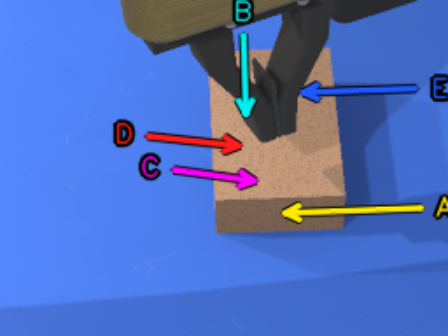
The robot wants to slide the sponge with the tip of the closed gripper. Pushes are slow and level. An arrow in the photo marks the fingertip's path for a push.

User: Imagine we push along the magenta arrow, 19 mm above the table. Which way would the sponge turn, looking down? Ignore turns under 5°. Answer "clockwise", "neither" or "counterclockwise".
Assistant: counterclockwise
